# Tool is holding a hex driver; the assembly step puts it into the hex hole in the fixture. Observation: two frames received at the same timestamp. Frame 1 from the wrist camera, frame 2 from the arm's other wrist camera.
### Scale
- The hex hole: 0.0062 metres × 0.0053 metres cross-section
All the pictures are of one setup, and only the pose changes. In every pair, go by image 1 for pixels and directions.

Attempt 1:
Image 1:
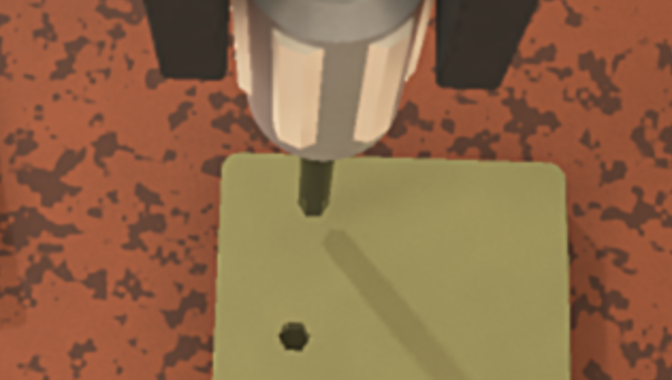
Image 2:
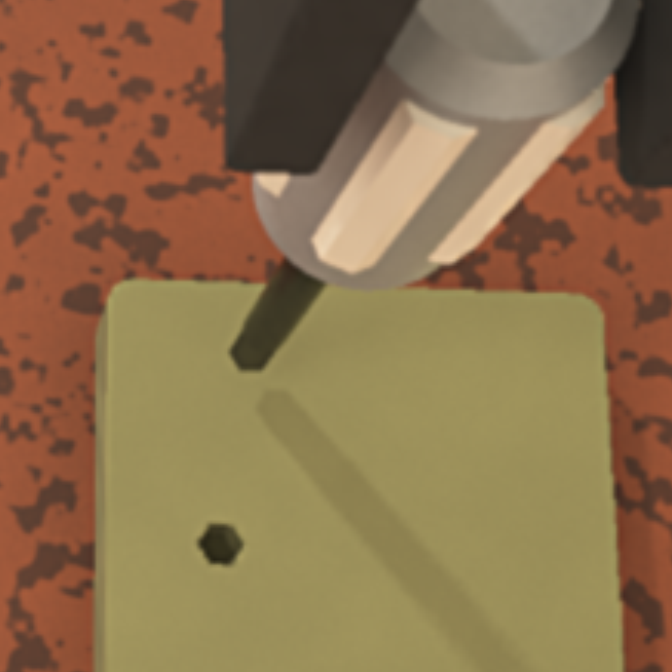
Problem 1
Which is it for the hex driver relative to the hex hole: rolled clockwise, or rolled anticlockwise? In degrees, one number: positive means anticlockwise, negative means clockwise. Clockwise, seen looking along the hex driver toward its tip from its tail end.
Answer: 0
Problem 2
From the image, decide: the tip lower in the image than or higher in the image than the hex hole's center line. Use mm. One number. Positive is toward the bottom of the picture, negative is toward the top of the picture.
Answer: -24

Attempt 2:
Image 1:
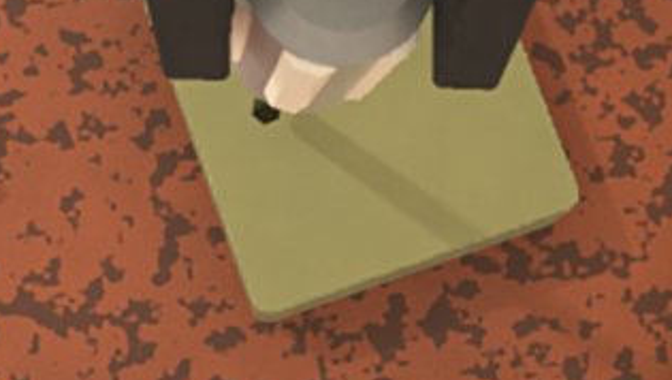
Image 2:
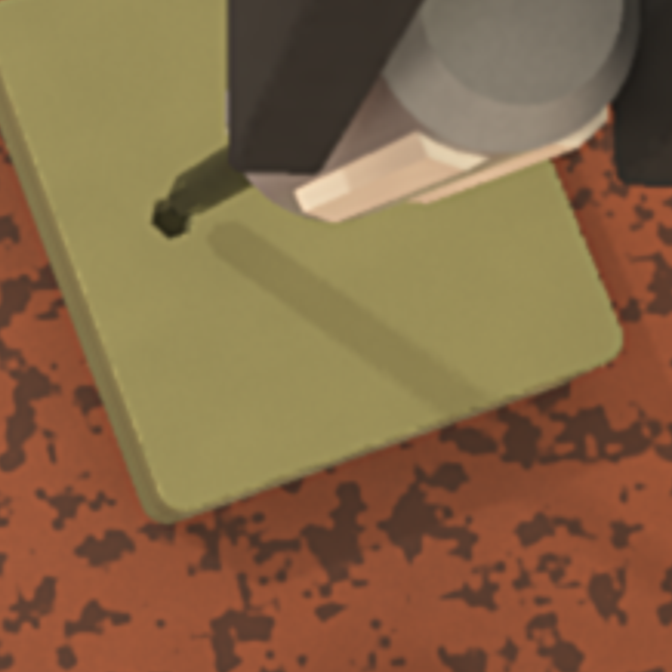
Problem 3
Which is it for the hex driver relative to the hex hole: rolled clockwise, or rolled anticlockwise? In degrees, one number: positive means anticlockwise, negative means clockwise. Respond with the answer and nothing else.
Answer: -14
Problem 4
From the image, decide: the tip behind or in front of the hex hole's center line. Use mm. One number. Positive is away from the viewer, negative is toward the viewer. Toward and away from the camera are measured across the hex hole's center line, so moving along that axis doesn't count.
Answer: 1

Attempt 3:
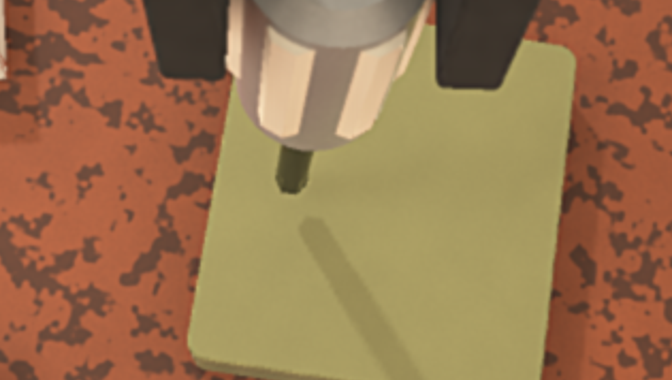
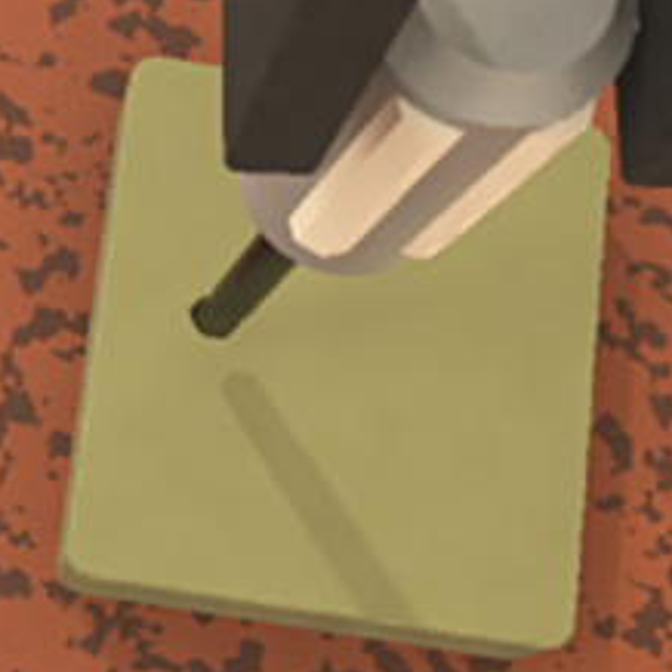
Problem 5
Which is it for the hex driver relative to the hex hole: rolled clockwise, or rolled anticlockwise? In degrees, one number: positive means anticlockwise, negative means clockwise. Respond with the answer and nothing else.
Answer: 2
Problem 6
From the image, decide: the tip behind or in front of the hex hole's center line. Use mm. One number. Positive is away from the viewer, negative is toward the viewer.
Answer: -3

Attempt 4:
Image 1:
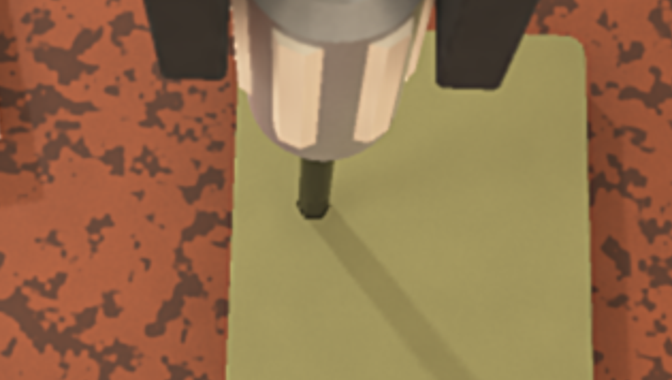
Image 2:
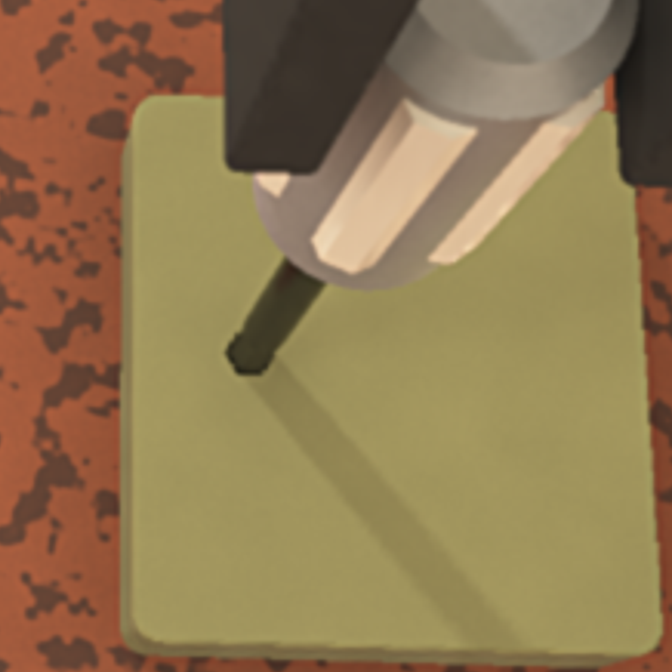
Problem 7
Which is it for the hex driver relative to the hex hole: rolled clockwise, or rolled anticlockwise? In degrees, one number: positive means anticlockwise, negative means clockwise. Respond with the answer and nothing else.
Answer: 0
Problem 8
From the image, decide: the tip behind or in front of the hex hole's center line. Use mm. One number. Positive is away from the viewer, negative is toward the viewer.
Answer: 0
